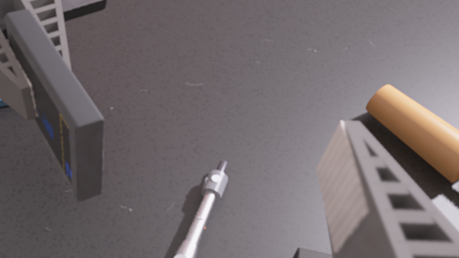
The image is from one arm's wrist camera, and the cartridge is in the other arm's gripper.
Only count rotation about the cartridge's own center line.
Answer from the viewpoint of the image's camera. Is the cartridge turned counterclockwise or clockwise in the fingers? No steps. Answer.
clockwise
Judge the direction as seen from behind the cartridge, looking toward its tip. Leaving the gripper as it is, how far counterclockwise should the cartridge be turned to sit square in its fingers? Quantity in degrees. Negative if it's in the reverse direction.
-5
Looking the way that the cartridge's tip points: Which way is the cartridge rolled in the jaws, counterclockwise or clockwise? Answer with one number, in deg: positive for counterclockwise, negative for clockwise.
5
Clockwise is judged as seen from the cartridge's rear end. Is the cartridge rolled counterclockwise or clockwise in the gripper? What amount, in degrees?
counterclockwise, 5°
